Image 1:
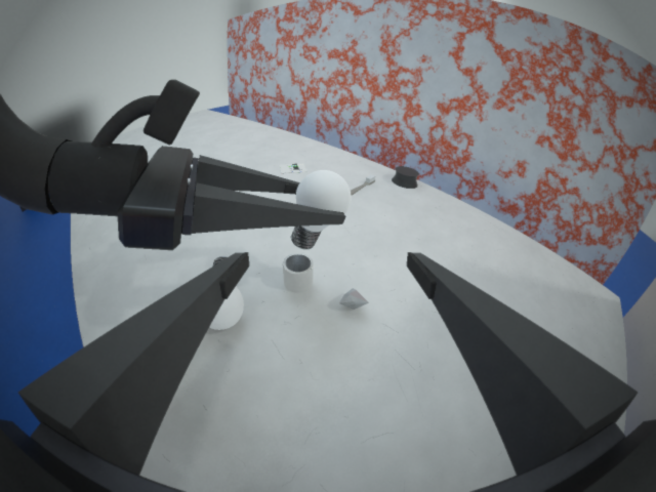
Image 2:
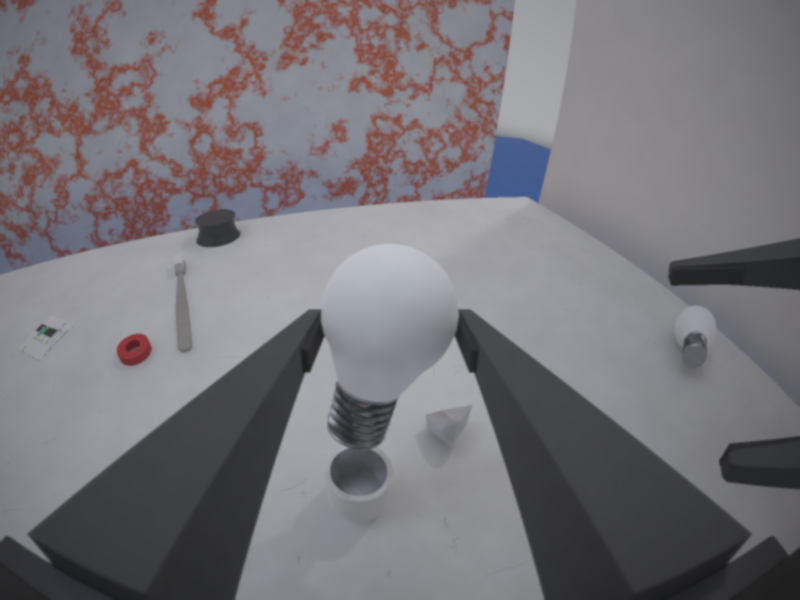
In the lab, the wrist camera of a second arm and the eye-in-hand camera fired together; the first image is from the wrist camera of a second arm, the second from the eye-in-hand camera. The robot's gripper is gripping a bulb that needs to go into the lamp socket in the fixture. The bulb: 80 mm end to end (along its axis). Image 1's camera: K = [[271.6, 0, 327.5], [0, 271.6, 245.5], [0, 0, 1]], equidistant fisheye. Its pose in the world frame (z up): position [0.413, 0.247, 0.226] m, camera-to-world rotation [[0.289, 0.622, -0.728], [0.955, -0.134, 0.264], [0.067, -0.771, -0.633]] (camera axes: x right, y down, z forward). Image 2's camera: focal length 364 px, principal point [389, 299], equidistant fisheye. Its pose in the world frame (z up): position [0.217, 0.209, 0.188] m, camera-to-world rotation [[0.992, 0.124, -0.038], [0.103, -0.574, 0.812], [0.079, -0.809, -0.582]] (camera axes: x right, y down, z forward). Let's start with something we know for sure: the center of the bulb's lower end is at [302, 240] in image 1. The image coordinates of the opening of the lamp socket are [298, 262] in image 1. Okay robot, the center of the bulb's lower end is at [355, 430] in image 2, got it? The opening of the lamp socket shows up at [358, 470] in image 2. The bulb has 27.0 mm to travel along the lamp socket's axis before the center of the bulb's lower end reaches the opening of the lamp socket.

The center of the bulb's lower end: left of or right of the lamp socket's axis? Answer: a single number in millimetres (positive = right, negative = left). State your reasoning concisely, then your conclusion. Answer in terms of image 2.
Leading end at [355, 430], lamp socket at [358, 470]
Gap along the axis ≈ 27.0 mm
Pushed straight in, it lands at [355, 460]
Its miss has a component of 3.6 px left
Scale that way ≈ 2.1 px/mm
Offset = 3.6 / 2.1 = 1.7 mm
So: -1.7
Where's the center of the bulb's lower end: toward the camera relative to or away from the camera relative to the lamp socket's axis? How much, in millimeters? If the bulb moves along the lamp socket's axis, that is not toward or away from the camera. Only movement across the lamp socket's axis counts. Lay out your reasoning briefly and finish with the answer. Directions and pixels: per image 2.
Image 2: leading end at [355, 430], lamp socket at [358, 470]
Image 1: leading end at [302, 240], lamp socket at [298, 262]
Let g be the gap along the axis, d the offset away from image 2's camera, and s the offset to the right in image 2
s ≈ -1.7 mm
In image 2 it looks 17.2 mm out along the axis: 0.46 g + 0.89 d + 0.01 s = 17.2
In image 1 it looks 22.1 mm out along the axis: 0.73 g + 0.23 d - 0.64 s = 22.1
Solving: g = 27.1 mm, d = 5.3 mm
So: Away, 5.3 mm
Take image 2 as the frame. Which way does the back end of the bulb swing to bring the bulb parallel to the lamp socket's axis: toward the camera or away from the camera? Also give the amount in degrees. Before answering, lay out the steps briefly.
Leading end at [355, 430]
50 mm back along its center line: [385, 327]
If it were straight, that would be at [357, 345]
The difference has a component of 25.8 px away from the camera
At about 1.93 px/mm, that's 25.8 / 1.93 = 13.4 mm
Its back end leans asin(13.4 / 50) = 16° that way, so its leading end points toward the camera
So: Toward, 16°
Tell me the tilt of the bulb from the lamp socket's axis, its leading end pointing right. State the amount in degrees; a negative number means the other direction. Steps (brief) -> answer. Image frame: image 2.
Leading end at [355, 430]
50 mm back along its center line: [385, 327]
If it were straight, that would be at [357, 345]
The difference has a component of 28.3 px right
At about 2.91 px/mm, that's 28.3 / 2.91 = 9.7 mm
Its back end leans asin(9.7 / 50) = 11° that way, so its leading end points left
So: -11
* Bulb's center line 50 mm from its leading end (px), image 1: [320, 202]
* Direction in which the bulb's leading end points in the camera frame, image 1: [-0.39, 0.67, 0.63]
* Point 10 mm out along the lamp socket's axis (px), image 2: [358, 460]
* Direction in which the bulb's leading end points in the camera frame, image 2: [-0.26, 0.91, 0.32]
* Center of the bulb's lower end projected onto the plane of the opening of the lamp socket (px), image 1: [302, 260]
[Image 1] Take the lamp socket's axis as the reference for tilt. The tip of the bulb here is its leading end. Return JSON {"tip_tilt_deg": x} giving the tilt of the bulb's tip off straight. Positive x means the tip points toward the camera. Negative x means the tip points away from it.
{"tip_tilt_deg": -5}
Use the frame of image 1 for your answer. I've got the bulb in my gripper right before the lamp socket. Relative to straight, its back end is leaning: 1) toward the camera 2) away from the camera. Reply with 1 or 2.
1
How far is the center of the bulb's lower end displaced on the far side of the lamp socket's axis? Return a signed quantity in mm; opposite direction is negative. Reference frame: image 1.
3.5
